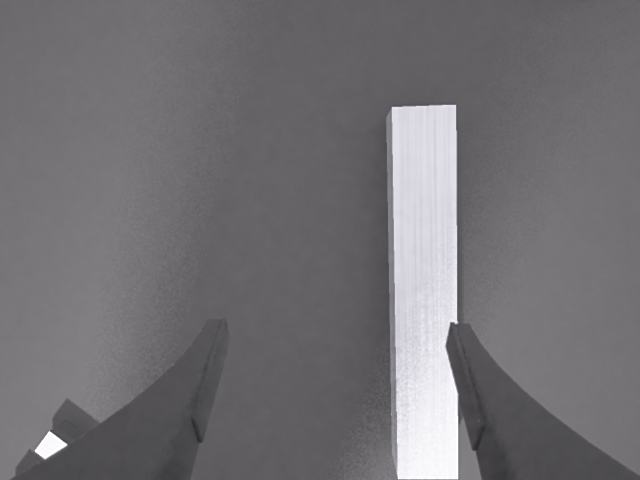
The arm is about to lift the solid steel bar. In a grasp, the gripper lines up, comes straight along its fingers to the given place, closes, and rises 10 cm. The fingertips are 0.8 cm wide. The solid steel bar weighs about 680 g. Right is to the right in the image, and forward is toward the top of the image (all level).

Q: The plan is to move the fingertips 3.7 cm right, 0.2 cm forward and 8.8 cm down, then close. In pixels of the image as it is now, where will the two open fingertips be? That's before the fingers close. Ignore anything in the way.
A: (360, 270) and (482, 272)

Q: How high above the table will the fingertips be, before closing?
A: 1.0 cm

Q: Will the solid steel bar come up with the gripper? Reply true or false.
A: true

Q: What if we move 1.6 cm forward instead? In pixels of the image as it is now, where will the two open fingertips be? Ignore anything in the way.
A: (227, 267) and (448, 270)

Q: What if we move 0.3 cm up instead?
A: (225, 332) and (450, 337)

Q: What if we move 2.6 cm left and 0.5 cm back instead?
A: (126, 347) and (340, 351)

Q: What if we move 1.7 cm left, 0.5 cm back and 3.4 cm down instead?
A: (204, 315) and (369, 318)
